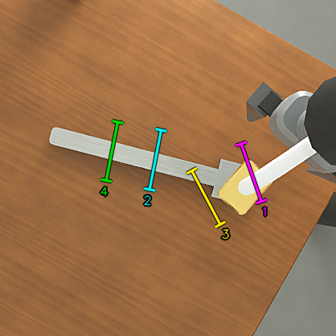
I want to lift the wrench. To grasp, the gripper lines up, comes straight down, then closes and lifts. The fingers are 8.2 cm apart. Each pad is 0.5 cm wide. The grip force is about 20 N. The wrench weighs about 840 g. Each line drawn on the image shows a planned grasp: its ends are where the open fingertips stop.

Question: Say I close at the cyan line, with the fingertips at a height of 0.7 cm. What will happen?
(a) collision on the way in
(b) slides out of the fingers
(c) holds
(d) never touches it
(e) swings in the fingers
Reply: c
